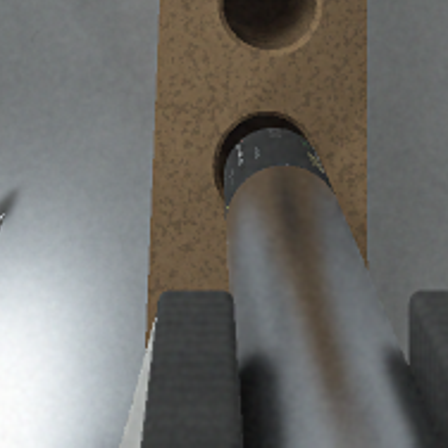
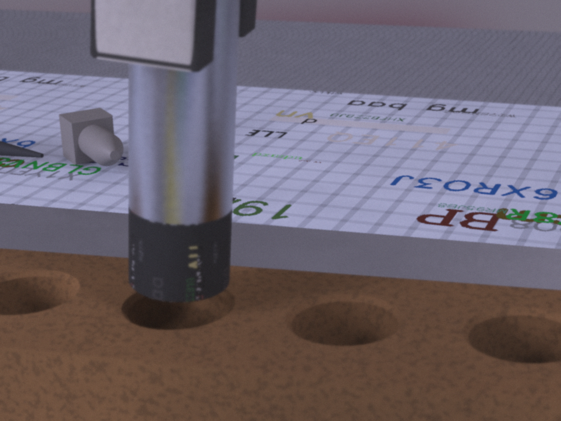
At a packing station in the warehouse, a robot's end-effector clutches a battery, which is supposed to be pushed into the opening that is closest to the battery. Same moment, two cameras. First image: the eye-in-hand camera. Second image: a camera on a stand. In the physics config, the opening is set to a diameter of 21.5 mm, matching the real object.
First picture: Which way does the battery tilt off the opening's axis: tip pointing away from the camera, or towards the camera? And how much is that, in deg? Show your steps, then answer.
If it were straight, the battery would be seen about 22° from end-on
It's seen about 26° from end-on
Its rear end leans 26 - 22 = 4° away from the camera, so its tip points towards the camera
Answer: 4° towards

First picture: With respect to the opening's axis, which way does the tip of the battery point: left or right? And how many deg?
2° right
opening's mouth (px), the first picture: (267, 167)
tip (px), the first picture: (273, 177)
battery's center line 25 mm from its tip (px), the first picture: (290, 251)
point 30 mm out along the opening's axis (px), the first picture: (286, 235)
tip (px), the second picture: (179, 281)
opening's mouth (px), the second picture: (178, 304)
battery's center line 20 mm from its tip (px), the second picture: (180, 191)
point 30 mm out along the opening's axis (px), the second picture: (168, 168)
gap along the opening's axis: 5.0 mm
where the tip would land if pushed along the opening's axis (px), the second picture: (180, 302)
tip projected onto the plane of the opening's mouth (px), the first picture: (270, 168)

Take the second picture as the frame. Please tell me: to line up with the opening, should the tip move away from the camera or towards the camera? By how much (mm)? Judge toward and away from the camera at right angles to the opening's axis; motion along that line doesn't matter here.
0.7 mm towards
